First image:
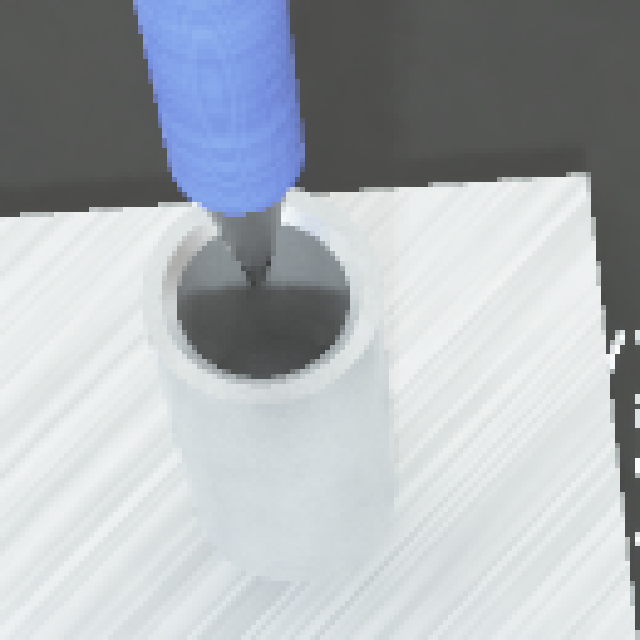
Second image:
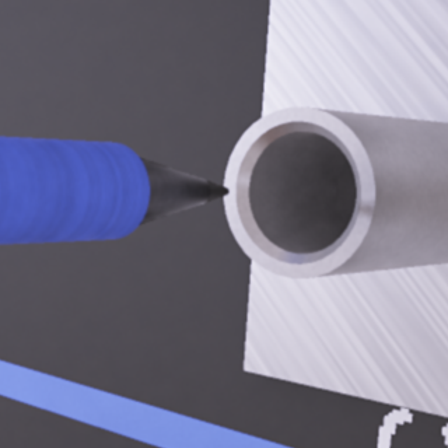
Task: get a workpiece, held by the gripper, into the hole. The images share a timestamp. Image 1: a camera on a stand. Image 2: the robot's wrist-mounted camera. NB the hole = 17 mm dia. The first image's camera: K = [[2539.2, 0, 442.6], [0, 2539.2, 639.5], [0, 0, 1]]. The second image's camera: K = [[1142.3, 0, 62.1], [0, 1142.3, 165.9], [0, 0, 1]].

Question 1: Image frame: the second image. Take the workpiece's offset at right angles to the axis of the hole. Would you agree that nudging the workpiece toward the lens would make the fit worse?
No
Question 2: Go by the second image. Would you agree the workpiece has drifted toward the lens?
No
